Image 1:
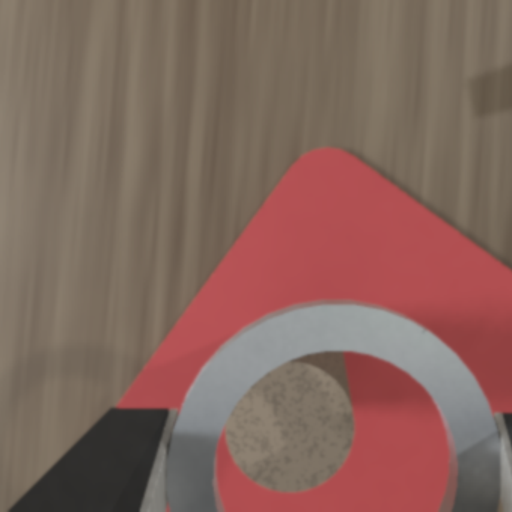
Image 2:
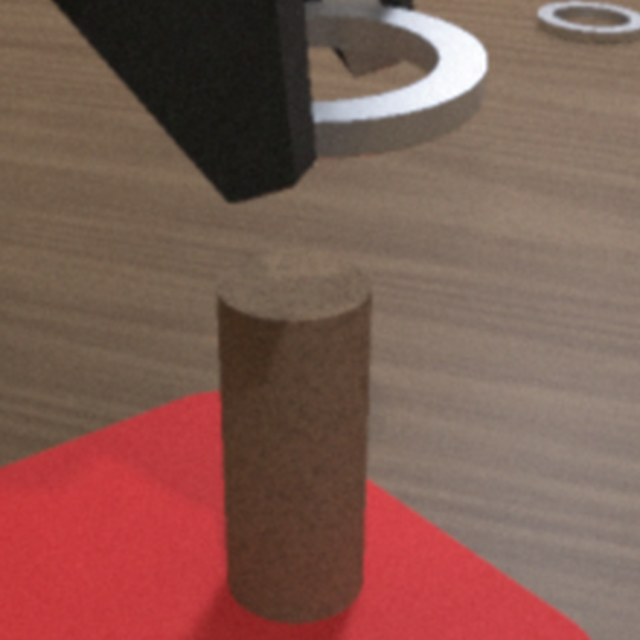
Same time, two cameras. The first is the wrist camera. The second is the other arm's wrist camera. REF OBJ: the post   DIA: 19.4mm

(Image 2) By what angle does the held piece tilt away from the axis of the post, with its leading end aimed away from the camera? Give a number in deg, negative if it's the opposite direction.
3.3
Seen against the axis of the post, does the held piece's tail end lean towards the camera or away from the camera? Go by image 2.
Towards
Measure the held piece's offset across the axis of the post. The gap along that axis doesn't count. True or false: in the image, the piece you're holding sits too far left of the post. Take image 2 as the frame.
False
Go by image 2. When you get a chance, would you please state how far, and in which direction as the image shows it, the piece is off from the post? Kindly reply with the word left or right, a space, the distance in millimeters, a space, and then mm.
right 2.6 mm
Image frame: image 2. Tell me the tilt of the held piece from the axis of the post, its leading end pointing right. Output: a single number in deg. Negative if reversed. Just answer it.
0.9
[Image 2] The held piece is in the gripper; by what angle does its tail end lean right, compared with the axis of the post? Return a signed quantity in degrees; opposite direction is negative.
-0.9
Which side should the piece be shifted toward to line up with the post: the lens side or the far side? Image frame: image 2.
the far side
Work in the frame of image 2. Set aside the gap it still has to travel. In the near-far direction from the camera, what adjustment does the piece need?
Move it farther from the camera.
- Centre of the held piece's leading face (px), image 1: (333, 461)
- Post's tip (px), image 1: (289, 426)
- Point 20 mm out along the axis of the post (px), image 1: (284, 475)
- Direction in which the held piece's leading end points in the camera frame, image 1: [-0.07, 0.04, 1.00]
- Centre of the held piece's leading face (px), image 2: (317, 89)
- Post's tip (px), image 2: (294, 283)
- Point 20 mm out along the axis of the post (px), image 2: (294, 132)
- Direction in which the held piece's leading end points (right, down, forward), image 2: [0.01, 0.85, 0.52]
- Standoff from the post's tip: 27.6 mm
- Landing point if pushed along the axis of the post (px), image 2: (315, 309)
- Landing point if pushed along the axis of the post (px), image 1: (329, 397)
